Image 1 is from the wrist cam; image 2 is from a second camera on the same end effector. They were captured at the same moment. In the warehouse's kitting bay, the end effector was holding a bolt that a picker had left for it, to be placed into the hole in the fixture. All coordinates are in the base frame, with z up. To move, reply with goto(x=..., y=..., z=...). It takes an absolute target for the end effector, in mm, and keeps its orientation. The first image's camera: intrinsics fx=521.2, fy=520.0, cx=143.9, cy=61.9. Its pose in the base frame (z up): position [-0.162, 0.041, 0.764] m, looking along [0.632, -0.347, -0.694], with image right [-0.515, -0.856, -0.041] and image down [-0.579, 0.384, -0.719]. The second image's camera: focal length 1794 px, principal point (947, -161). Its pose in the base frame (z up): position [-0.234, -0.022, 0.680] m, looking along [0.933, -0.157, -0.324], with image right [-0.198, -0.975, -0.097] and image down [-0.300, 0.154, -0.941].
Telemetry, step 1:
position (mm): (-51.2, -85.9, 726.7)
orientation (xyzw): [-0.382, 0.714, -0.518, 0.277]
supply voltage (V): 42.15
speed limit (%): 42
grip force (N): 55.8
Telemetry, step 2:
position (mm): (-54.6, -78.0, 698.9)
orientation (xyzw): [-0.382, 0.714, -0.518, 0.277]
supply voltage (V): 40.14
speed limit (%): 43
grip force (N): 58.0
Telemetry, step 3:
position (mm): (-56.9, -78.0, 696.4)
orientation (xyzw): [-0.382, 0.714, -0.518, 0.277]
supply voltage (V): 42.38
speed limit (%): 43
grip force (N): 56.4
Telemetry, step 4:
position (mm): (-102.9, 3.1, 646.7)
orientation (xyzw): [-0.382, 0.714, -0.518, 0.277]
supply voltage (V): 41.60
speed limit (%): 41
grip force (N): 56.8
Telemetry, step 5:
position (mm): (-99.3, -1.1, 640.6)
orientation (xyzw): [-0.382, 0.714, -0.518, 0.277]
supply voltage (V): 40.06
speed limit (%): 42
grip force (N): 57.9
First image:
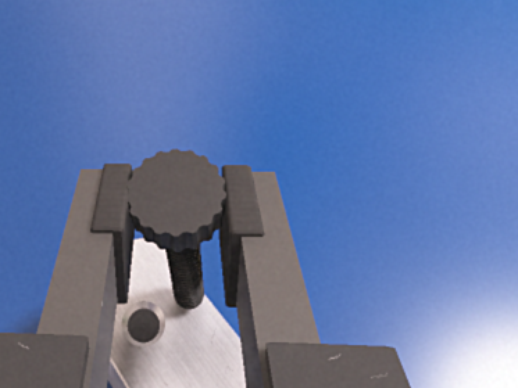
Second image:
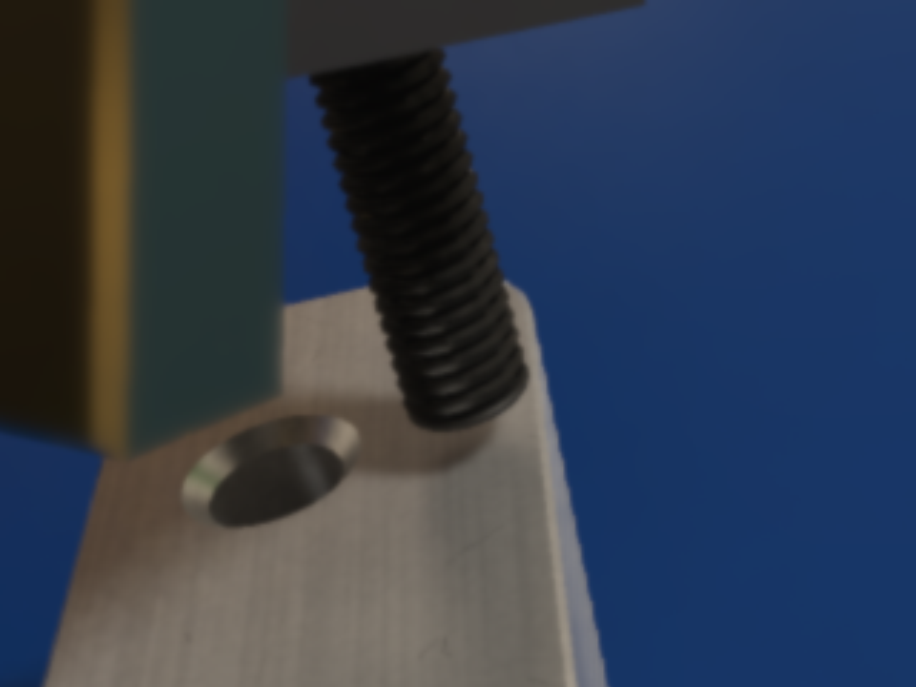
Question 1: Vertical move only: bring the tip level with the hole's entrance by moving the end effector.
goto(x=-99.3, y=-1.1, z=636.7)
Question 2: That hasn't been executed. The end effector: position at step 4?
(-102.9, 3.1, 646.7)
